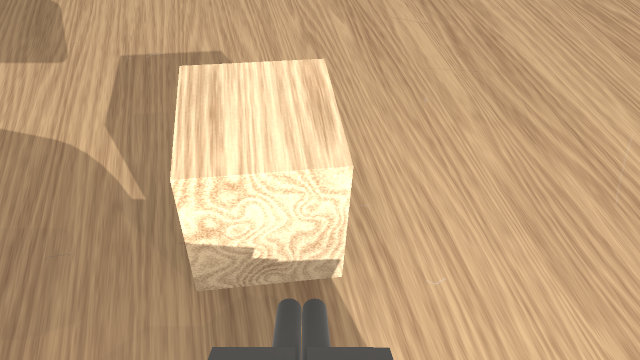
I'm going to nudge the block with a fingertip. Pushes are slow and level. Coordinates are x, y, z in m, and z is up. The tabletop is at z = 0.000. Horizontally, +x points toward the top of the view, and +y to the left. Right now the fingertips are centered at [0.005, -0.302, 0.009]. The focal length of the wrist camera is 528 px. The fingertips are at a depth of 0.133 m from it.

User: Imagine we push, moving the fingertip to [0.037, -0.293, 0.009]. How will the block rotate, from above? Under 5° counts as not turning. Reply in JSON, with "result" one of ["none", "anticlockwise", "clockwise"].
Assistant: {"result": "none"}

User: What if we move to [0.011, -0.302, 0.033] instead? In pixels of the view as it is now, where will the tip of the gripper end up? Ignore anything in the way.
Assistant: [302, 267]

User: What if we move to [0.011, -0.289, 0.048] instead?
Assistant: [241, 220]
